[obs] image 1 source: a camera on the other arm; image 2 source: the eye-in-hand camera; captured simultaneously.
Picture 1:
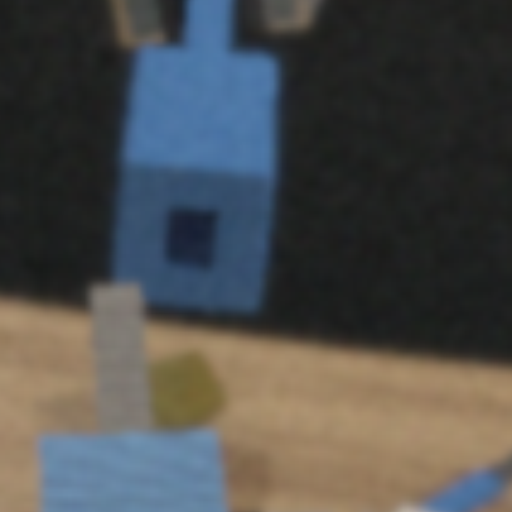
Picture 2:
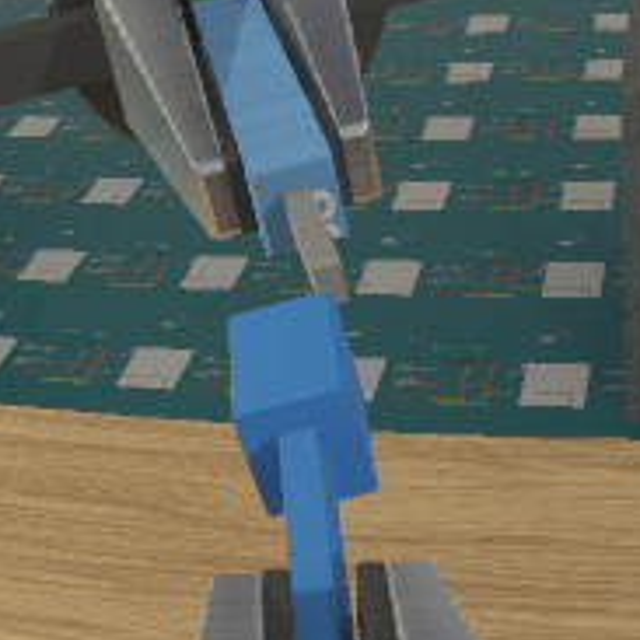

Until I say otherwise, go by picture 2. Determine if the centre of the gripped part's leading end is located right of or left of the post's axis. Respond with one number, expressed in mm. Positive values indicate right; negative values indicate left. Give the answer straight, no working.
-6
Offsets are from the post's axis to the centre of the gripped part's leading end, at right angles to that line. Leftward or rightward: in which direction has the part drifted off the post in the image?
Leftward
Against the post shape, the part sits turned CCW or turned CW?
CCW
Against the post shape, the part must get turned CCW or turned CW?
CW
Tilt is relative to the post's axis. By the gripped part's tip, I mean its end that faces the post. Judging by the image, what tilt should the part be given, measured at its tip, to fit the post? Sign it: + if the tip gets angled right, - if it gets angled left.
-6°
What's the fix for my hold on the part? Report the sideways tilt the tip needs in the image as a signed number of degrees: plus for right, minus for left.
-6°
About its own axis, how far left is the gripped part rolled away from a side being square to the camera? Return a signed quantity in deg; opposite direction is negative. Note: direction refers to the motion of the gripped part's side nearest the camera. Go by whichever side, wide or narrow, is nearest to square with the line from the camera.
11
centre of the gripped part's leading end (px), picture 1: (190, 239)
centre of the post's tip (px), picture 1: (116, 314)
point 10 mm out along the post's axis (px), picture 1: (111, 241)
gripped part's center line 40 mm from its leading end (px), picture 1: (208, 11)
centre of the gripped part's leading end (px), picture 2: (295, 351)
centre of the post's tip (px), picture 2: (330, 285)
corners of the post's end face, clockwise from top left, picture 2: (311, 270), (341, 262), (349, 300), (320, 308)
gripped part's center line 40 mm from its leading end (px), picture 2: (321, 593)
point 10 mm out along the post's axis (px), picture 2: (347, 328)
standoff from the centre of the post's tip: 11 mm
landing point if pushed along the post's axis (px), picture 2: (280, 303)
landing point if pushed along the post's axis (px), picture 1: (200, 318)
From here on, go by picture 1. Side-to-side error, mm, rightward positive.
6 mm
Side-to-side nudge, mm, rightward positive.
-6 mm
